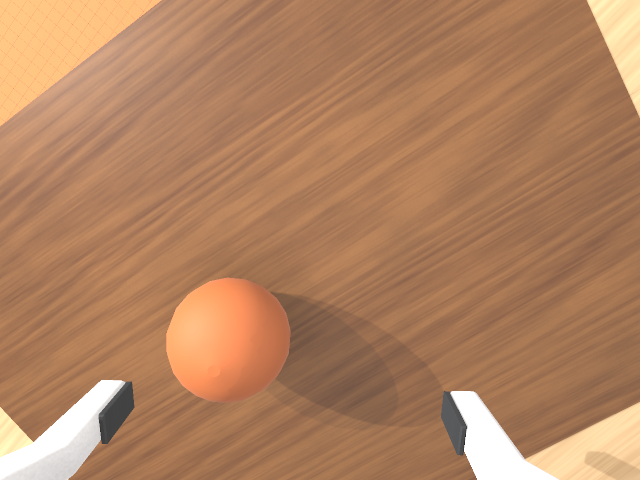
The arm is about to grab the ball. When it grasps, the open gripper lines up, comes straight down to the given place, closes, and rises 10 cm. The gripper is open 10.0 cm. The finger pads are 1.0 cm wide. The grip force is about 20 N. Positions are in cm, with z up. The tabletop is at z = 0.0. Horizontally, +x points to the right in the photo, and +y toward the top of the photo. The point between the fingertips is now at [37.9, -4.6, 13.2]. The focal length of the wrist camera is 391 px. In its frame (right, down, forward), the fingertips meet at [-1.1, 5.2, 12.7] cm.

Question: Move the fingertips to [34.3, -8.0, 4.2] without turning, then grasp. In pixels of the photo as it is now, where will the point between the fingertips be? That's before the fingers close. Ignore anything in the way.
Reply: [240, 353]

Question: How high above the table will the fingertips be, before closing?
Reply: 4.2 cm

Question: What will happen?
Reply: It's held firmly, and lifts cleanly.

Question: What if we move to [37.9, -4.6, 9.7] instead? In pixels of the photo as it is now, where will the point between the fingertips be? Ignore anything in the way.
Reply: [295, 346]

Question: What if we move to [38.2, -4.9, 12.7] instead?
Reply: [297, 399]
